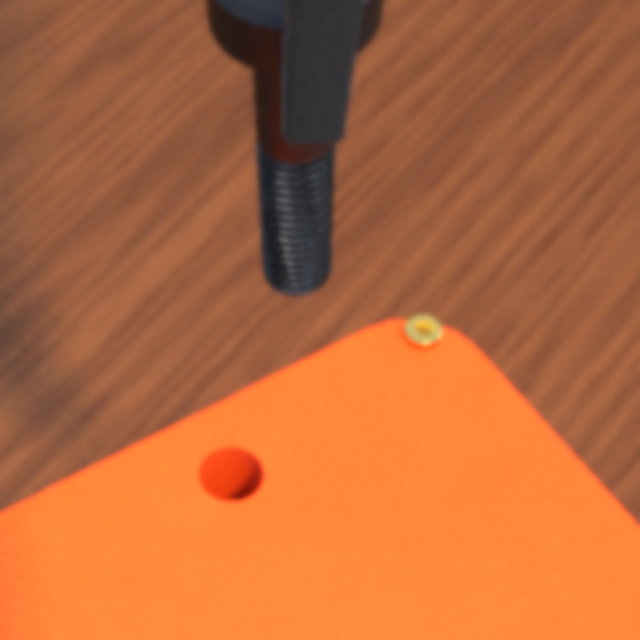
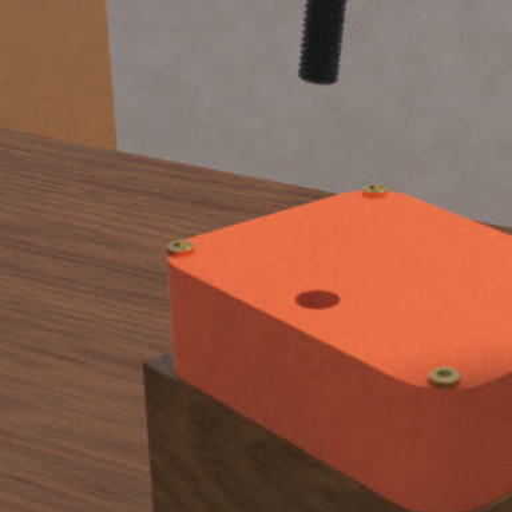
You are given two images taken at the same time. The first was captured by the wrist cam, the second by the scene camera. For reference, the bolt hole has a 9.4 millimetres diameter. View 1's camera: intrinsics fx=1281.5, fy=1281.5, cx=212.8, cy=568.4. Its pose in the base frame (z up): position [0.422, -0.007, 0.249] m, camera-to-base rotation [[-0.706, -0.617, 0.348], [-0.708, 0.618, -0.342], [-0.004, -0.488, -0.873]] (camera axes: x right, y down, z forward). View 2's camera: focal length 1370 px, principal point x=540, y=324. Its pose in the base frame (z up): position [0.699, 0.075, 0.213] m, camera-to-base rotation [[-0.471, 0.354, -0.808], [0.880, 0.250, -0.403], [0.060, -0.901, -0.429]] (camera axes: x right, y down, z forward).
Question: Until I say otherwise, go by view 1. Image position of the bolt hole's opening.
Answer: x=231, y=474
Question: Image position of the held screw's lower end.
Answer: x=296, y=269
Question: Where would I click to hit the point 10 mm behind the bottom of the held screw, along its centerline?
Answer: x=296, y=211
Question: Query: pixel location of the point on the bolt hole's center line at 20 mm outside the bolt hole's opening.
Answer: x=232, y=389
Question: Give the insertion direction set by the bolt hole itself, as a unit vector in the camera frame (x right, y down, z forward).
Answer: [0.00, 0.49, 0.87]
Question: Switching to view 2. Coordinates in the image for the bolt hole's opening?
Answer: x=317, y=299
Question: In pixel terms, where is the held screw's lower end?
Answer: x=317, y=78
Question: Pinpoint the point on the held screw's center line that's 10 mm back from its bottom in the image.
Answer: x=323, y=28
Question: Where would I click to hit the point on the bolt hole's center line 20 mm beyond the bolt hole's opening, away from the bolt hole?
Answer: x=316, y=208
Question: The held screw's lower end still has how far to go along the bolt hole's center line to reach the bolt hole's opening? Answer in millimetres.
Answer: 44.3 mm
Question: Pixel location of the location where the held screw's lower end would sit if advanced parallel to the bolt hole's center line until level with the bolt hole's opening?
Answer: x=320, y=285
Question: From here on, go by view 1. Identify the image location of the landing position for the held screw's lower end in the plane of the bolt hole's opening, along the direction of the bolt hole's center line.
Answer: x=280, y=483
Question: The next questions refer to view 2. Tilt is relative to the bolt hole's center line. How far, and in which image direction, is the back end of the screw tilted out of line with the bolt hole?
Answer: 6° to the right
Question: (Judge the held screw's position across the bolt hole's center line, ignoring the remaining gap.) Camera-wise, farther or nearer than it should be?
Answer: Farther
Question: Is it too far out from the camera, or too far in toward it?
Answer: Too far out from the camera, 7.2 mm.
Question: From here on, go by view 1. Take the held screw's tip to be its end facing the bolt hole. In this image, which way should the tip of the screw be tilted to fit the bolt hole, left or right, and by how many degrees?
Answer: Left, 3 degrees
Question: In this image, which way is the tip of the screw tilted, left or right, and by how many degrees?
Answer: Right, 3 degrees
